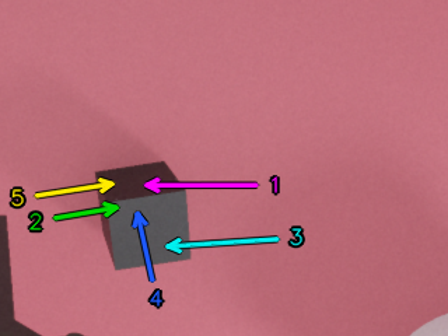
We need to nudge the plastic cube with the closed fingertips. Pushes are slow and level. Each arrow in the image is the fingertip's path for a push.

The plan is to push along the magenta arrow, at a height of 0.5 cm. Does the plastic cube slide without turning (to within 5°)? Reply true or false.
false
